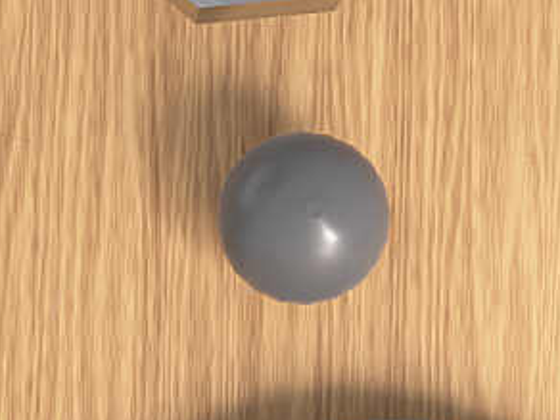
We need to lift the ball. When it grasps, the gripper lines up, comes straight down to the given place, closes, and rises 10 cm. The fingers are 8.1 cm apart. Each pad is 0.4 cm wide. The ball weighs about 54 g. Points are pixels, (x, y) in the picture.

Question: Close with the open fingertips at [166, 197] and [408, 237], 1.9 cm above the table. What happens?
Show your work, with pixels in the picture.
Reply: Way in: clear.
The fingers overlap it by 3.6 cm from their tips.
Width at the pads: 5.5 cm
Once gripped, the pads press on it head-on.
Weight: about 54 g
Center of mass: [302, 218], 0.1 cm horizontally from the middle of where it's gripped
The pads can hold that.
Answer: It's held firmly, and lifts cleanly.
